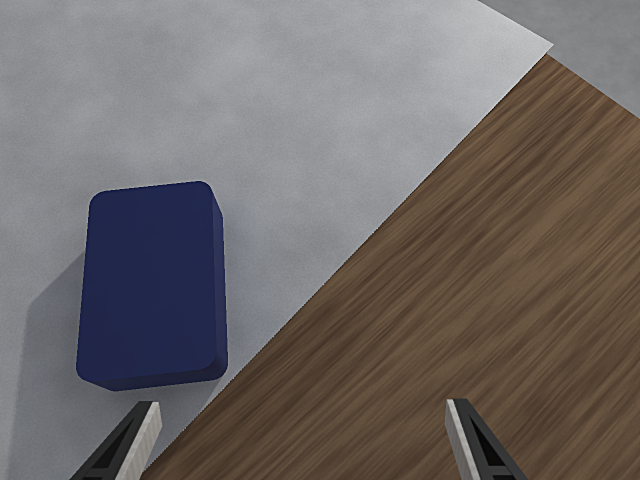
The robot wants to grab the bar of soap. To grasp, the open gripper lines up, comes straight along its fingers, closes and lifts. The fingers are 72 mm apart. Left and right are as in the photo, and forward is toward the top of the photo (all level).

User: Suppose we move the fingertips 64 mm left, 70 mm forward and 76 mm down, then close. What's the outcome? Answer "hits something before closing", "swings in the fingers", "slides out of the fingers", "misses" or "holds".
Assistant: holds

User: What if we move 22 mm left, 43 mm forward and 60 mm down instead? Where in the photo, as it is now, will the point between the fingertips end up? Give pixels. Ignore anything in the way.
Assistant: [255, 316]

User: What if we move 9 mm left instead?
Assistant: [267, 412]

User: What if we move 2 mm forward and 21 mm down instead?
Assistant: [306, 413]

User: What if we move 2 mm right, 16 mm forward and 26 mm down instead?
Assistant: [313, 369]

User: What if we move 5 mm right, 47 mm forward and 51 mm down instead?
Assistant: [324, 296]

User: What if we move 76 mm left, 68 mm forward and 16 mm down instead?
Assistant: [82, 207]

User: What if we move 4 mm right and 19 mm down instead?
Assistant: [320, 419]
